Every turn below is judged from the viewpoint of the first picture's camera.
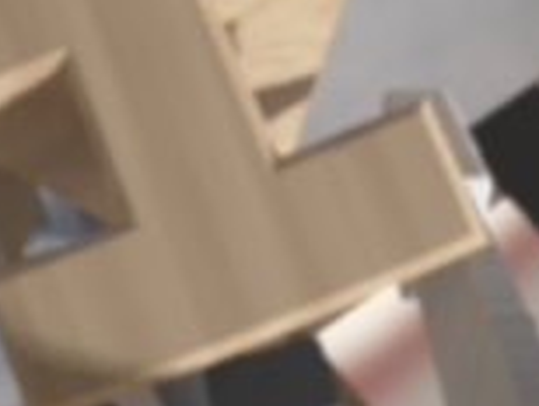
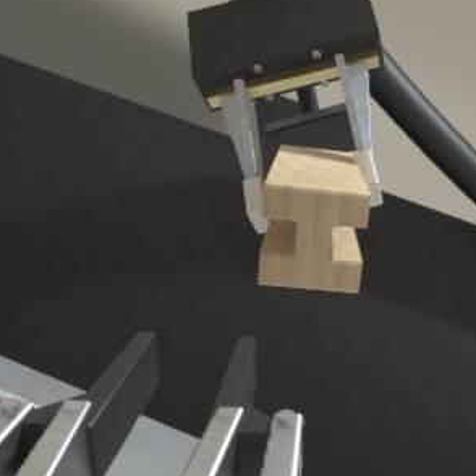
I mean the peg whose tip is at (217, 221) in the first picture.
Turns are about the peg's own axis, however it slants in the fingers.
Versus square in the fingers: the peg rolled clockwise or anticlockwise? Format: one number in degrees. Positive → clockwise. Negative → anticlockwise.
-21
